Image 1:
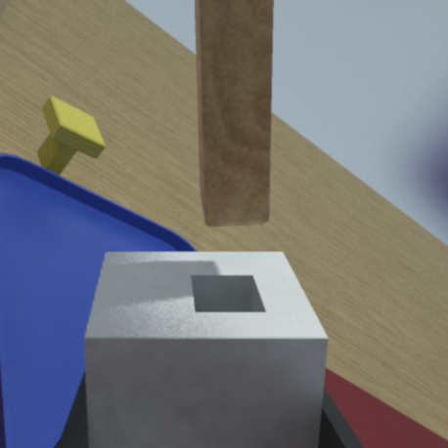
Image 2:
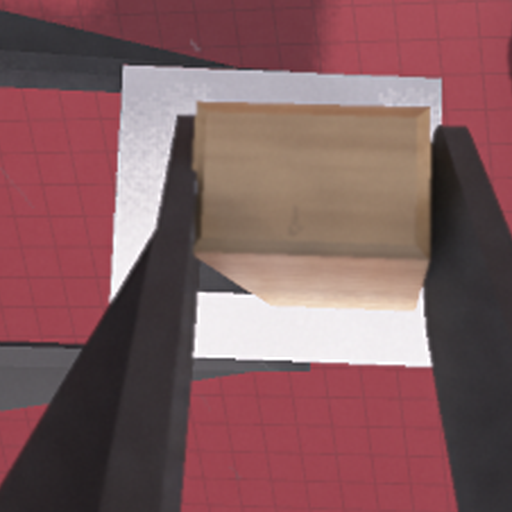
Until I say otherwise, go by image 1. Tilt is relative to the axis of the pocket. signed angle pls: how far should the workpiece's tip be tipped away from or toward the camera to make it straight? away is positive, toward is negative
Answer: -7.0°
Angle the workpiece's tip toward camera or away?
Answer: toward
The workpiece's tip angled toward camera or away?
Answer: away
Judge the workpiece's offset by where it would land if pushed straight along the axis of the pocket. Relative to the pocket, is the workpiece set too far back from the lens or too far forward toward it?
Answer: Too far back from the lens, 10 mm.
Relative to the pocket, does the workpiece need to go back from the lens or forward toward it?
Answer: Forward toward the lens, 10 mm.
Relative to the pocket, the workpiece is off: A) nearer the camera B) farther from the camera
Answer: B
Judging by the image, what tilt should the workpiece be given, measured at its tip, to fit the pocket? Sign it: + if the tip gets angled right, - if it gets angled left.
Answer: -2.3°
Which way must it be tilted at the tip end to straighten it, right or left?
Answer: left
